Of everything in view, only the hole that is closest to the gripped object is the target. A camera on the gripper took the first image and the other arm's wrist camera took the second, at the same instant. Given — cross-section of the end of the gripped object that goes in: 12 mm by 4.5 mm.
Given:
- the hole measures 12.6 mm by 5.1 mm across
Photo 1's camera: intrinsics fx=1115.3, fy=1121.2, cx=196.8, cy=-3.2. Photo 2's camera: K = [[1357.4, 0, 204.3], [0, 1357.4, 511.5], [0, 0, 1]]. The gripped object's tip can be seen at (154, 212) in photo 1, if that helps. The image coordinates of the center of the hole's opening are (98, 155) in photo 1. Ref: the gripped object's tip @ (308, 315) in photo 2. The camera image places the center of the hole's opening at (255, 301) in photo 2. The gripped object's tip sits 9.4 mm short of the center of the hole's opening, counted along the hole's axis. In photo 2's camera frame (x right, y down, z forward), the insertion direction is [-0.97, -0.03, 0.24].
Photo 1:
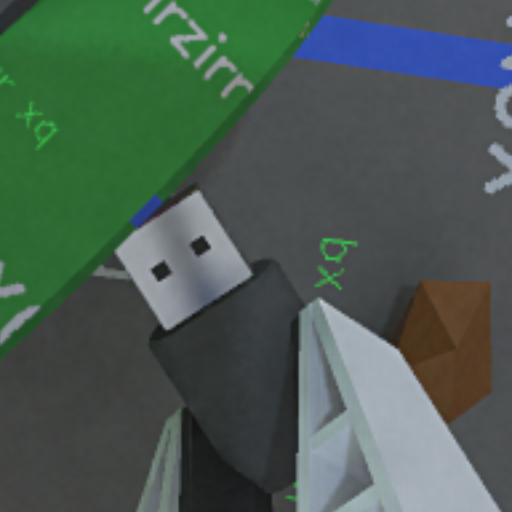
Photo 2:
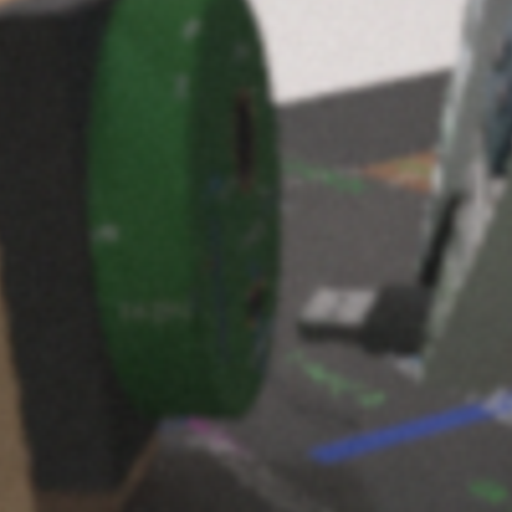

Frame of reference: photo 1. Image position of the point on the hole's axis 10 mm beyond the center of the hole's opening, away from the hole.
(159, 219)
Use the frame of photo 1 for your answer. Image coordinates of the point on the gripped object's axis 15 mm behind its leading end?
(224, 320)
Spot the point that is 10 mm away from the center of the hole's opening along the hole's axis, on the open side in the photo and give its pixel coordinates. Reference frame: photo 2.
(310, 301)
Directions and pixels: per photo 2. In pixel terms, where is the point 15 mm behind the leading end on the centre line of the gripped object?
(390, 320)
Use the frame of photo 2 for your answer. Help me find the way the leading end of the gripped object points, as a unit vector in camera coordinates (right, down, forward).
[-0.92, -0.11, 0.39]
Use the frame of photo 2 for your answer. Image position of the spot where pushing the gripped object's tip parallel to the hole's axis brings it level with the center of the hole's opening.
(256, 315)
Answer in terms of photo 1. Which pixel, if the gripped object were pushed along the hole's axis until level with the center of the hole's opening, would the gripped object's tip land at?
(98, 152)
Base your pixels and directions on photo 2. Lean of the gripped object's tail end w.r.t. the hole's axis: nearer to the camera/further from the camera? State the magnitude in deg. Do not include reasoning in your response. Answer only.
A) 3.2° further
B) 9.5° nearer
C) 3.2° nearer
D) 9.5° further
B
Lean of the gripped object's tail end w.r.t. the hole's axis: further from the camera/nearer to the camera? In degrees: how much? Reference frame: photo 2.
9.5° nearer
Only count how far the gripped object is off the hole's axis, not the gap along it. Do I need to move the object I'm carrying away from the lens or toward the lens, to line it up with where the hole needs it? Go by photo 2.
I need to move it toward the lens.
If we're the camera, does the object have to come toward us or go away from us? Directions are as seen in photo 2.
toward us
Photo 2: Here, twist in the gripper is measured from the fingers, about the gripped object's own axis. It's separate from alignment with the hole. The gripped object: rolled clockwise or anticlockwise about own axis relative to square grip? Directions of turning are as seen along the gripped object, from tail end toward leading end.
clockwise
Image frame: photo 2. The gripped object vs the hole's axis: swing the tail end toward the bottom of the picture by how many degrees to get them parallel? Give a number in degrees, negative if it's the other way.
-3.3
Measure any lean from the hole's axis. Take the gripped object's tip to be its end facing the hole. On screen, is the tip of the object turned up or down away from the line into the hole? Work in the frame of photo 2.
up
